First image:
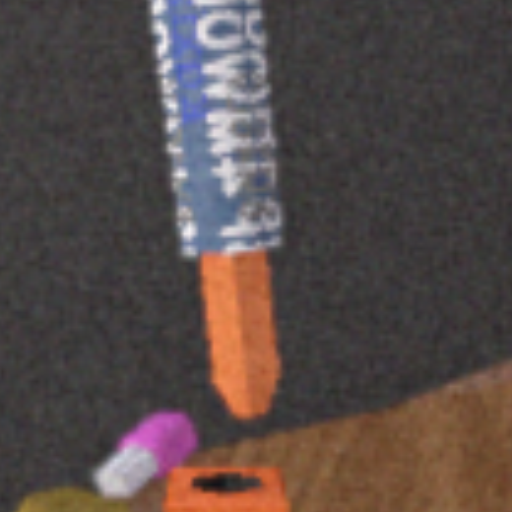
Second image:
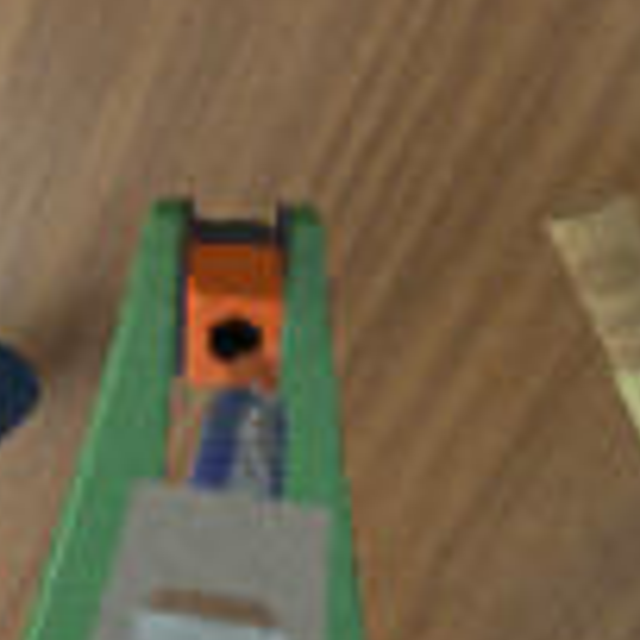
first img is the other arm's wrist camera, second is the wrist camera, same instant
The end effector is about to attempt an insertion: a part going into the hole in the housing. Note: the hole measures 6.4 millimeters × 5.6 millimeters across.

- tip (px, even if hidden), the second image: [256, 365]

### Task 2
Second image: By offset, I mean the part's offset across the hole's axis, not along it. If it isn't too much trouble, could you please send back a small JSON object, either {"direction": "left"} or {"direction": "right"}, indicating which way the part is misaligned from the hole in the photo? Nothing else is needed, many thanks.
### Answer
{"direction": "right"}
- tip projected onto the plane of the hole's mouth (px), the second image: [254, 342]

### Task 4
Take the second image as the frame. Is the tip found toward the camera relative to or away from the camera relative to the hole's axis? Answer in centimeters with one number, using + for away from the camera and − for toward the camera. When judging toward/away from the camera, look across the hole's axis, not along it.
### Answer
0.0

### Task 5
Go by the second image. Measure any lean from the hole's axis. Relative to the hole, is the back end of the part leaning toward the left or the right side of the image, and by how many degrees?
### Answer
Toward the left side, 6 degrees

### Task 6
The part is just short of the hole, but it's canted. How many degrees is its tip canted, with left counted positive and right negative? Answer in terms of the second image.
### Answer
-6°
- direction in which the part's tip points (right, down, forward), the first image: [0.11, 0.99, 0.10]
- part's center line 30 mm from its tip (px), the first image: [208, 25]
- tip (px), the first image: [251, 412]
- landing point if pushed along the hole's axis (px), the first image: [251, 482]

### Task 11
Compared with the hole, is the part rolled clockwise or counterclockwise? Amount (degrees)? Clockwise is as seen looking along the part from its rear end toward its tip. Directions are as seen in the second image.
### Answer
Unclear from this view: somewhere between 24° clockwise and 6° counterclockwise. A closer look or another angle would help.
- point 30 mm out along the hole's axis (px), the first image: [225, 97]
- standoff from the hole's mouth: 0.6 cm
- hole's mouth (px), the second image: [234, 341]
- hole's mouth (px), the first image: [226, 482]
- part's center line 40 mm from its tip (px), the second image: [220, 588]
